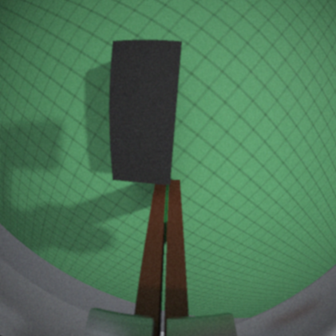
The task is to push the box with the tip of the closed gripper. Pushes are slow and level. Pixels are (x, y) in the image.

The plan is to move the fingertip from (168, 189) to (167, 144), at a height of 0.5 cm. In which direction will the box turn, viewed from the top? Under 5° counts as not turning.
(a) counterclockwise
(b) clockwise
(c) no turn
a

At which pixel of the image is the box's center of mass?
(146, 111)
